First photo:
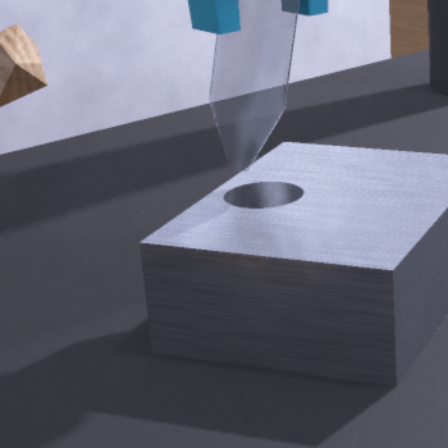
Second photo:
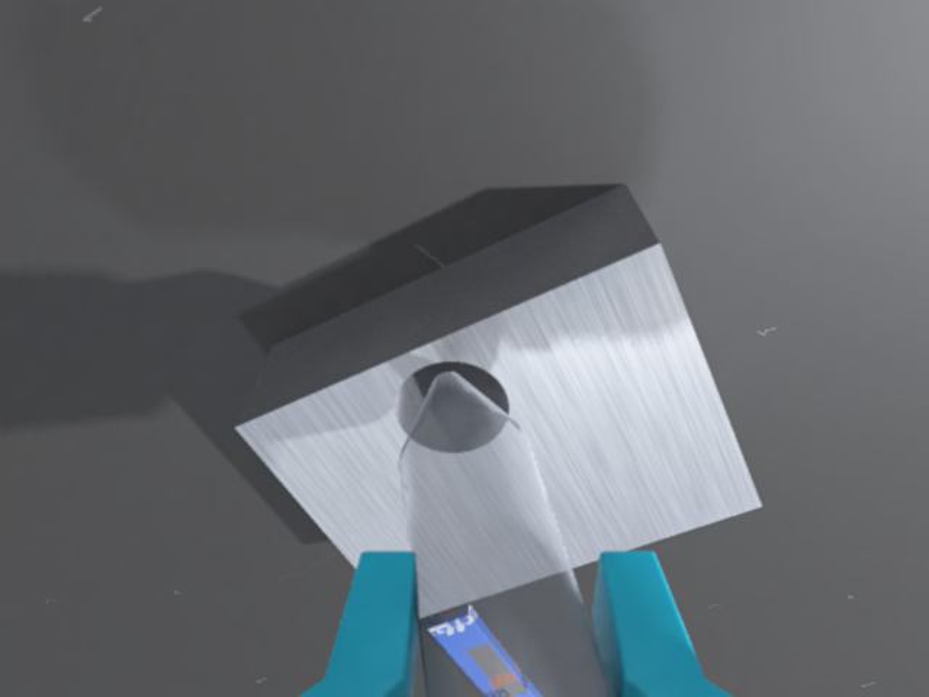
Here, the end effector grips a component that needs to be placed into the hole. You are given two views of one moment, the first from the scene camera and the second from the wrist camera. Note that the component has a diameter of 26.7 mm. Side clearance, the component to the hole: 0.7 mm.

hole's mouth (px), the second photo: [452, 409]
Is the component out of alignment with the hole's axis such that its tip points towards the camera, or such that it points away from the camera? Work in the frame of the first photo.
towards
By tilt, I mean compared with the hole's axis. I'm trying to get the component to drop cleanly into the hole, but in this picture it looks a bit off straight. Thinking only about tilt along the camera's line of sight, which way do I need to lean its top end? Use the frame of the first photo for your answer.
Toward the camera
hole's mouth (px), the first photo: [263, 194]
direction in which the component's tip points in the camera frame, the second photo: [-0.17, -0.59, 0.79]
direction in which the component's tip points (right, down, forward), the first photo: [-0.16, 0.94, 0.29]
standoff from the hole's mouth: 7 mm
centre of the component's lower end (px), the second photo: [447, 382]
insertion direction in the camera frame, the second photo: [0.01, -0.52, 0.85]
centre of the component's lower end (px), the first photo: [238, 168]
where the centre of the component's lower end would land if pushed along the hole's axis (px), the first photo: [240, 187]
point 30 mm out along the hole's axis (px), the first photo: [257, 112]
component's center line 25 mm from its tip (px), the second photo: [465, 462]
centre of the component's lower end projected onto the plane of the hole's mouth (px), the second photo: [448, 366]
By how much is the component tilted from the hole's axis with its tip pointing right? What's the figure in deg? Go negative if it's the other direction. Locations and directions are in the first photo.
-11.1
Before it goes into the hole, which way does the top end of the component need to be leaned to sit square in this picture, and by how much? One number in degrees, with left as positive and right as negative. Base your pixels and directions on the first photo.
11.1°
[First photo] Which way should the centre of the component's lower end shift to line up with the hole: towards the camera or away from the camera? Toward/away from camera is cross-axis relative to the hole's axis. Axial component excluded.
towards
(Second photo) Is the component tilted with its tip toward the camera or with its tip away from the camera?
It's tilted 4.8° with its tip toward the camera.
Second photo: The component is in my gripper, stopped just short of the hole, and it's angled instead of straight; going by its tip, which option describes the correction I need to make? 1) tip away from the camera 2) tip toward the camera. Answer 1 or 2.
1
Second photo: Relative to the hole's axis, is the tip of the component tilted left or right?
left
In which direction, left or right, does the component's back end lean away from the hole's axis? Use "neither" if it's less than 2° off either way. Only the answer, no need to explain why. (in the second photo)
right
